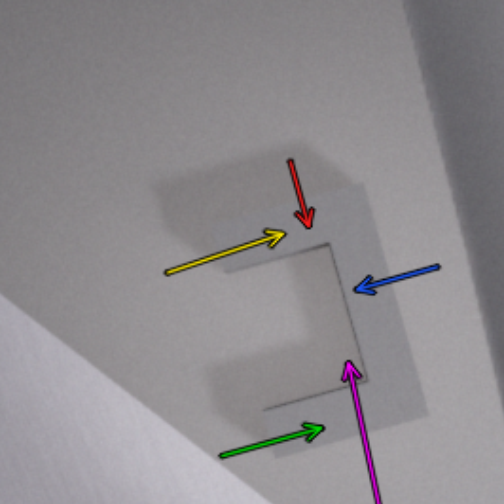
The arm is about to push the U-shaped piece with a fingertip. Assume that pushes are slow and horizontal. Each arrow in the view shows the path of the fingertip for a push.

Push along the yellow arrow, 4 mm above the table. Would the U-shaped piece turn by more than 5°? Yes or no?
Yes
